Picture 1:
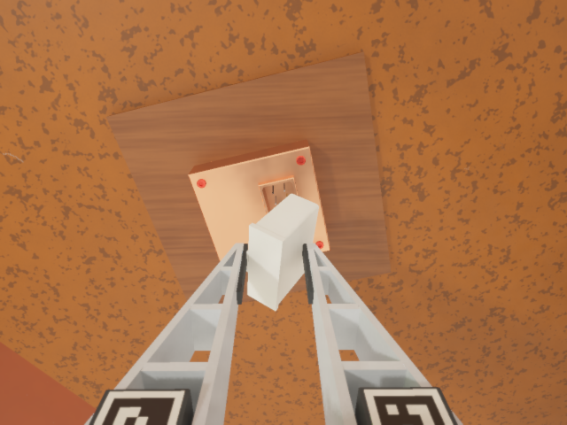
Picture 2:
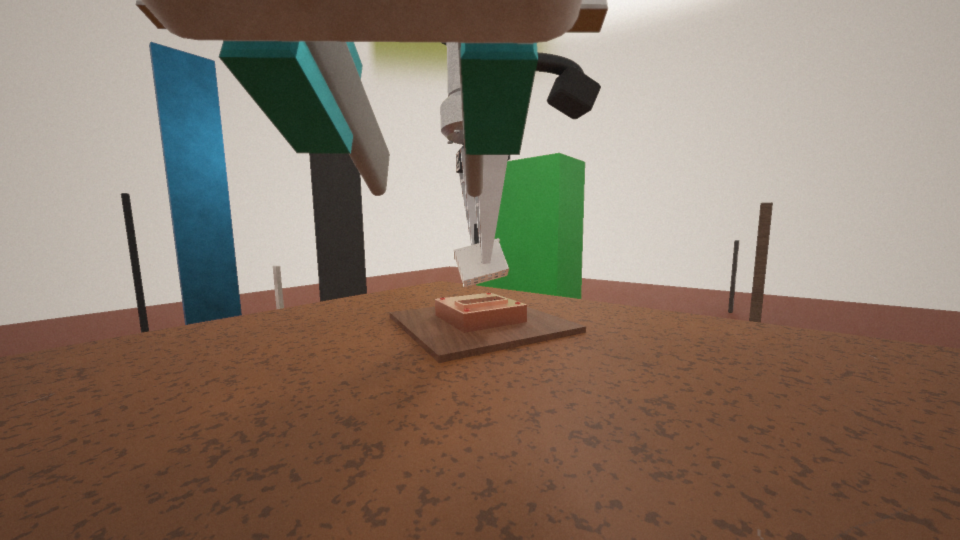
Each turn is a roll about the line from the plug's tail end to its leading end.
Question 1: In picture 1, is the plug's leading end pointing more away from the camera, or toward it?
Away

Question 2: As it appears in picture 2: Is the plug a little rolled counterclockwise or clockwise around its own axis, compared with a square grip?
Counterclockwise

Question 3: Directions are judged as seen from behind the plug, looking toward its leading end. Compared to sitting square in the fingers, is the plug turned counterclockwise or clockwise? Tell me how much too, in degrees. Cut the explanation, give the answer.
4° clockwise

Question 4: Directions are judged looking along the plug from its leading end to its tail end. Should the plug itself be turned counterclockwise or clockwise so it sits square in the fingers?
Clockwise

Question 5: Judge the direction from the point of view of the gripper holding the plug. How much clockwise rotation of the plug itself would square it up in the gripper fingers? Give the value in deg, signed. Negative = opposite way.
-4

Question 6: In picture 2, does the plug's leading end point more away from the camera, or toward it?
Toward
